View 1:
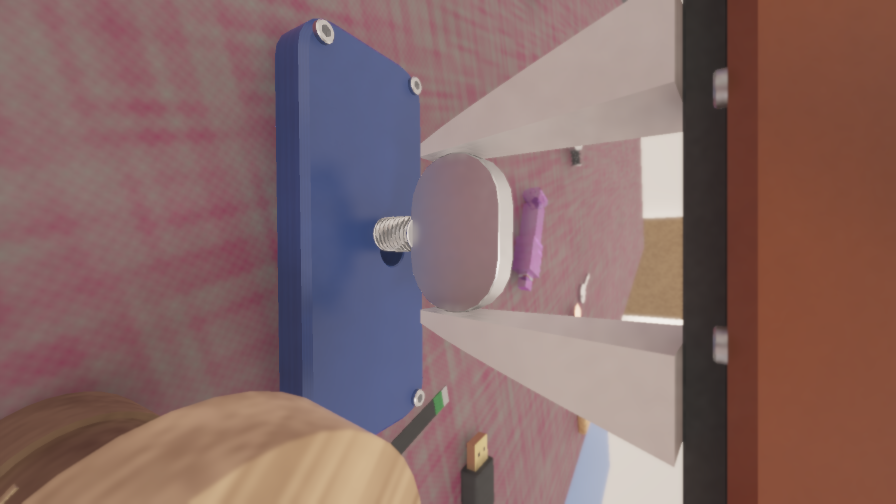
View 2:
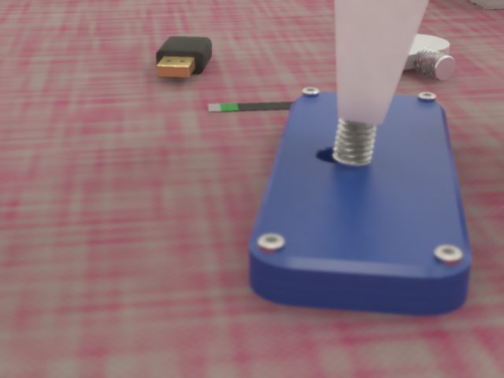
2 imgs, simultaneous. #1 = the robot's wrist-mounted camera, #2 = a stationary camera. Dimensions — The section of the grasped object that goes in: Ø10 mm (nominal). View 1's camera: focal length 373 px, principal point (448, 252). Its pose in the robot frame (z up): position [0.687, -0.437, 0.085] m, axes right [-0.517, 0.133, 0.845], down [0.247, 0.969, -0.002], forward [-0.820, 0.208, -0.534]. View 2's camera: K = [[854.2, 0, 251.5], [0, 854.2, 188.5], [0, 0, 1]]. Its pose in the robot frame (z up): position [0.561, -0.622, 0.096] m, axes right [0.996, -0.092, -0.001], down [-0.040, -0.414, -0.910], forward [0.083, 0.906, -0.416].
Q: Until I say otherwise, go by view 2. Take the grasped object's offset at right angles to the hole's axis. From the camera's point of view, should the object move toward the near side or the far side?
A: Toward the far side.
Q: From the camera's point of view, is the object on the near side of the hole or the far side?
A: The near side.
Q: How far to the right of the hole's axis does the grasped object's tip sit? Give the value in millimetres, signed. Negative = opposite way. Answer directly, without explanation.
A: 4
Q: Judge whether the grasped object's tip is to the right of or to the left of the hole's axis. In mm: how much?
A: 4 mm right
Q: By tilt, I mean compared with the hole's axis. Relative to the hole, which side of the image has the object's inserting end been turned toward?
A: Left
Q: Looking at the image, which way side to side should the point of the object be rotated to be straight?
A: Right
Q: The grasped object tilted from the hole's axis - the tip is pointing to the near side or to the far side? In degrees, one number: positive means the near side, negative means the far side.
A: 1
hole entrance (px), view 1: (392, 248)
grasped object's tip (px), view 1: (385, 234)
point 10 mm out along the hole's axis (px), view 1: (419, 248)
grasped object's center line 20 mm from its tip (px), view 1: (437, 233)
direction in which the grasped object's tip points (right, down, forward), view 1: [-0.78, -0.02, 0.62]
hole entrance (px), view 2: (336, 154)
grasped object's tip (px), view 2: (351, 159)
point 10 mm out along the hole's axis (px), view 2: (338, 118)
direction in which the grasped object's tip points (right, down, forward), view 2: [-0.11, 0.91, 0.41]
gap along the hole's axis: 1 mm
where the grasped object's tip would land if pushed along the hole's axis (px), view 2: (351, 161)
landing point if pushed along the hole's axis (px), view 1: (383, 234)
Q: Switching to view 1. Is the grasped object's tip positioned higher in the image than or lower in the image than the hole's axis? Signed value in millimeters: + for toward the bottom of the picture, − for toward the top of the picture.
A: -4
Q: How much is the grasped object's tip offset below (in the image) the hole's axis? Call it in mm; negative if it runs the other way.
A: -4
